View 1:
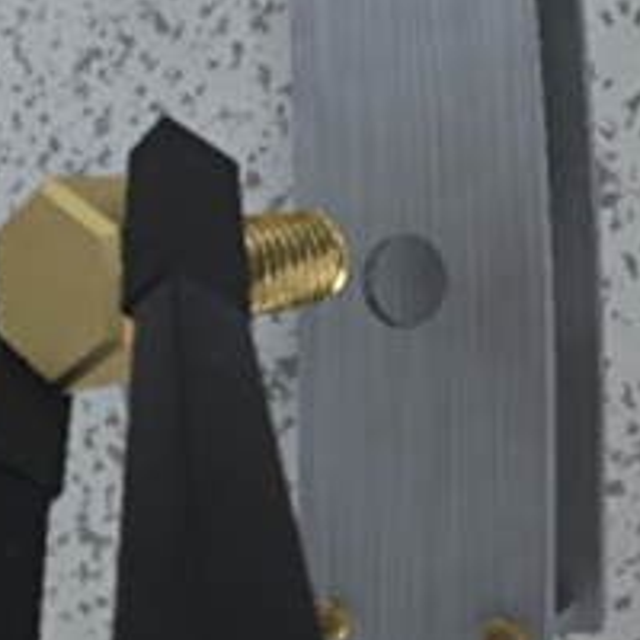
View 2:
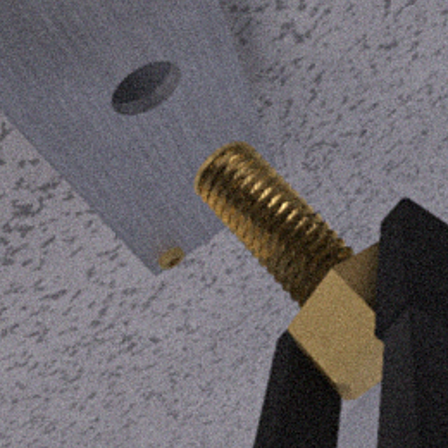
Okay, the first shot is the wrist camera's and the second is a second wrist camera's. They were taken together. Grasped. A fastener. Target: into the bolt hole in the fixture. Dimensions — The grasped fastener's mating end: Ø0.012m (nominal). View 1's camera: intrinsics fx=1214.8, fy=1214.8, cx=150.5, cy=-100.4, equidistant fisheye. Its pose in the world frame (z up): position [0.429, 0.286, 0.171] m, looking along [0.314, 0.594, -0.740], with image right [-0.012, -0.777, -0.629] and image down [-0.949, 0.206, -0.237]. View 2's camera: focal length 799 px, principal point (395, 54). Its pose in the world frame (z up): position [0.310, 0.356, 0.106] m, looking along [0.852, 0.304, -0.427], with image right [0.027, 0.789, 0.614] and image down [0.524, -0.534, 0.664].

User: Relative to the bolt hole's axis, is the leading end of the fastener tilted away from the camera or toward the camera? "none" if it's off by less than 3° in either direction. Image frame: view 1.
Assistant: Toward
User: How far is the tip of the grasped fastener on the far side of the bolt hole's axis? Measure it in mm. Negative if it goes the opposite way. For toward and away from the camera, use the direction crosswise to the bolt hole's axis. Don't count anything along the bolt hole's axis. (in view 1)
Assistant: 2.8
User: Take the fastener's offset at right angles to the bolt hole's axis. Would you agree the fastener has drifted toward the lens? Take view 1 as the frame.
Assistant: No
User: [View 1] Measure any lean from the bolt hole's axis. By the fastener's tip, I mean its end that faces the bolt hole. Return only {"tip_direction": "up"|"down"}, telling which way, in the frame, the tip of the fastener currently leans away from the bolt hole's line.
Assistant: {"tip_direction": "up"}
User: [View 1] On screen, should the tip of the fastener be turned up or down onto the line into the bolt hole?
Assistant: down
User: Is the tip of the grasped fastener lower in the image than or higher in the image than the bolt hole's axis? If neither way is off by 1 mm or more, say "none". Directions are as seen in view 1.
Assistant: Higher
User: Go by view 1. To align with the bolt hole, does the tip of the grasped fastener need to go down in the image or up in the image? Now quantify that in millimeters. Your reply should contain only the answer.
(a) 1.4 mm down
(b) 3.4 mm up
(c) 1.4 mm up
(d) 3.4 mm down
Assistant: d
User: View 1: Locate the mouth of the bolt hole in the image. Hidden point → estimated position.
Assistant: (403, 280)
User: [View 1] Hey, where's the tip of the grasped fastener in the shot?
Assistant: (310, 257)
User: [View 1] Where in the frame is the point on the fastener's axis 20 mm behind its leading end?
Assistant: (198, 271)
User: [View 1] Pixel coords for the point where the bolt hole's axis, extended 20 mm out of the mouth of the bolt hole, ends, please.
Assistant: (326, 284)
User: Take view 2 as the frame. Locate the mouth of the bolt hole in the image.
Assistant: (146, 88)
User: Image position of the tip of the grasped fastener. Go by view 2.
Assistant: (222, 167)
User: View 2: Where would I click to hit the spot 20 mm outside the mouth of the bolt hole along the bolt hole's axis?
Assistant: (206, 173)
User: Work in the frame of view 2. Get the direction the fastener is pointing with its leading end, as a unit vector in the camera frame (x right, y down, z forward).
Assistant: [-0.69, -0.56, 0.46]
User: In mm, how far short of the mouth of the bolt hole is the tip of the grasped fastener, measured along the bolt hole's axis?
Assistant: 19.0 mm
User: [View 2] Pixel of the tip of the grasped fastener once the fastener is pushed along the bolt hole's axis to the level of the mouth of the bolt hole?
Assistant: (166, 89)
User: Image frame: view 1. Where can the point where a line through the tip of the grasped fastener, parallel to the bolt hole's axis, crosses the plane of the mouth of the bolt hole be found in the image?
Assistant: (384, 256)
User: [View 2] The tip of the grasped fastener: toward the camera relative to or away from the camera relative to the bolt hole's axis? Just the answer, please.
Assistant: Away
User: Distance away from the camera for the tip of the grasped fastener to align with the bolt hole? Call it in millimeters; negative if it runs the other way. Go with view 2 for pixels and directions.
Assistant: -3.6
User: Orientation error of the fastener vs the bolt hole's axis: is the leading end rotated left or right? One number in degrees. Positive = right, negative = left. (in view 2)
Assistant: -6
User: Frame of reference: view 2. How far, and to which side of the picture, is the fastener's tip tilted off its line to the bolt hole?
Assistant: 6° to the left
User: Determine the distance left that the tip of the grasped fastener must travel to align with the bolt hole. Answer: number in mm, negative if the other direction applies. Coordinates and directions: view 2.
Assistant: 2.6
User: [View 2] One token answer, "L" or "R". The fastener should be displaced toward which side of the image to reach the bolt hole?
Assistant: L
